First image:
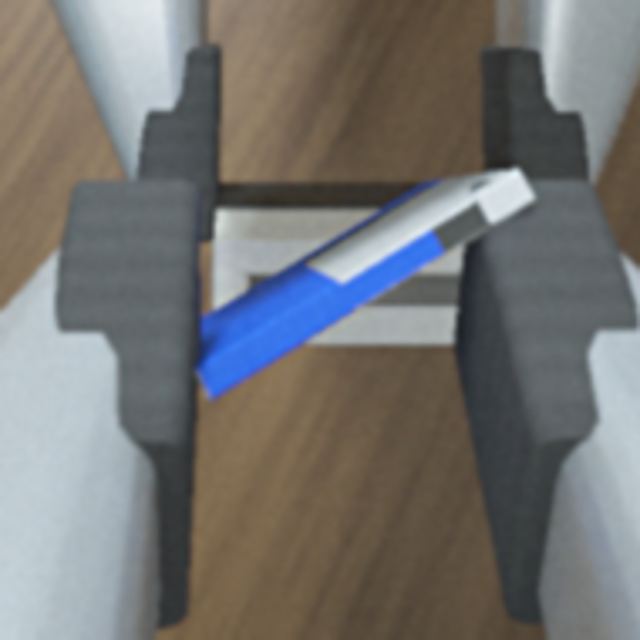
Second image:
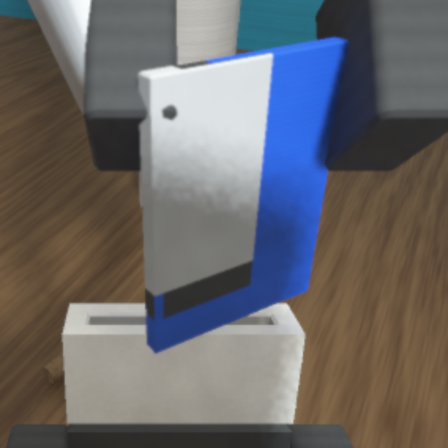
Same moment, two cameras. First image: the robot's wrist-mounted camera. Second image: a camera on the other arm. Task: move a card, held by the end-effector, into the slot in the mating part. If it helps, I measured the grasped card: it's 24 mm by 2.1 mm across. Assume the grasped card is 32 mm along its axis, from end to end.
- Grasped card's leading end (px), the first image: [318, 261]
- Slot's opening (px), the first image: [385, 291]
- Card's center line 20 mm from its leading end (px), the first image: [346, 272]
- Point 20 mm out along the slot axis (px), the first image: [418, 363]
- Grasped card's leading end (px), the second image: [231, 317]
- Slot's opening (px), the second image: [181, 318]
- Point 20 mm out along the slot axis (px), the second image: [186, 170]
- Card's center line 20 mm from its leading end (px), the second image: [242, 171]
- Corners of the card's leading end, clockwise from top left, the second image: [146, 345], [296, 284], [307, 292], [155, 355]
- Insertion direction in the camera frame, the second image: [0.00, 0.92, 0.38]
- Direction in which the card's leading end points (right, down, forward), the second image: [0.04, 0.83, 0.55]
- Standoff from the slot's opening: 1.7 mm
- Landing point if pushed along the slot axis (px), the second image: [230, 329]
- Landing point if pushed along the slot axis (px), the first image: [317, 257]

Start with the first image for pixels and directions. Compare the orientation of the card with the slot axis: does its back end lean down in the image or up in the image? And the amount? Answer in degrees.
11° up

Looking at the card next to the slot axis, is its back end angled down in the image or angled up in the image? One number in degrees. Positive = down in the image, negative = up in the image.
-11

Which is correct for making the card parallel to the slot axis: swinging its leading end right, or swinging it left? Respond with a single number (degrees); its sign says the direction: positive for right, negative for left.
2

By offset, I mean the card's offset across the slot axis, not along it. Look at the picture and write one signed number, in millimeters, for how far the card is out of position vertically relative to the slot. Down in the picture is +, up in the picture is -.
-3.1 mm

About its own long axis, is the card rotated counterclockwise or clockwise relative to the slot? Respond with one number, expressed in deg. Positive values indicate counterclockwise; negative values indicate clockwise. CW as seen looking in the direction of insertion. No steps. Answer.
29

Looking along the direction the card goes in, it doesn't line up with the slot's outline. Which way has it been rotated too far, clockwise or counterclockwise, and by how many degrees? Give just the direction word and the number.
counterclockwise 29

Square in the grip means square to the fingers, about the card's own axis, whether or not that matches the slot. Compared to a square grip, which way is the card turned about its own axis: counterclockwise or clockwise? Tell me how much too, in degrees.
29° counterclockwise

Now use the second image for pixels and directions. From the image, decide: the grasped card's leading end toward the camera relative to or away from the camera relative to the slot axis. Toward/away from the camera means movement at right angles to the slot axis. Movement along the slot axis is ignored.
Toward
